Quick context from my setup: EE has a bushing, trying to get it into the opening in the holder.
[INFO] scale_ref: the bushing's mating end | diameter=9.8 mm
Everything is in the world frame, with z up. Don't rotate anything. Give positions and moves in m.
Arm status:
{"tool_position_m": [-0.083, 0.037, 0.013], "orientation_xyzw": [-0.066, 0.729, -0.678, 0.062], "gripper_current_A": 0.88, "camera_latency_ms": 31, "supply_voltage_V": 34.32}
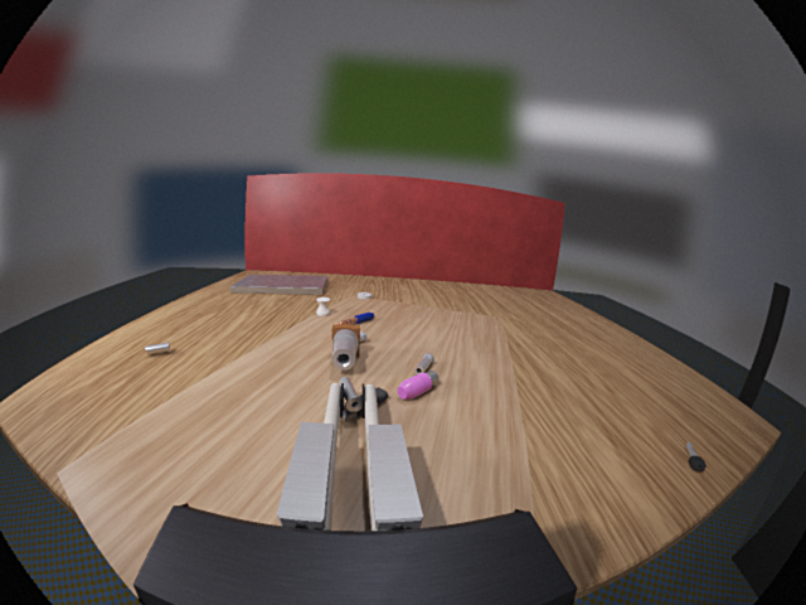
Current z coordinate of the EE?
0.013
